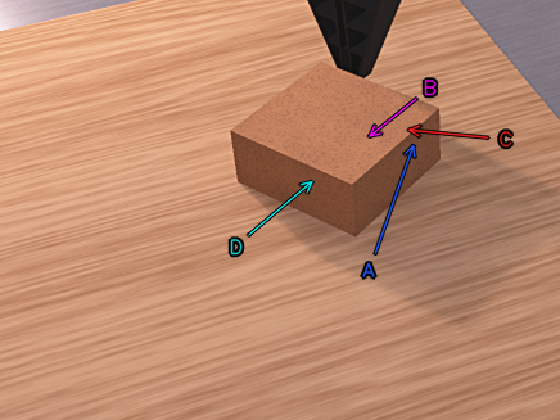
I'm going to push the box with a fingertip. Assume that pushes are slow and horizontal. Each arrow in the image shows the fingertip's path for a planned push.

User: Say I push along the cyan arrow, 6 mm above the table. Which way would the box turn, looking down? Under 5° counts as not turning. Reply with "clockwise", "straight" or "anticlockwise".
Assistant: straight
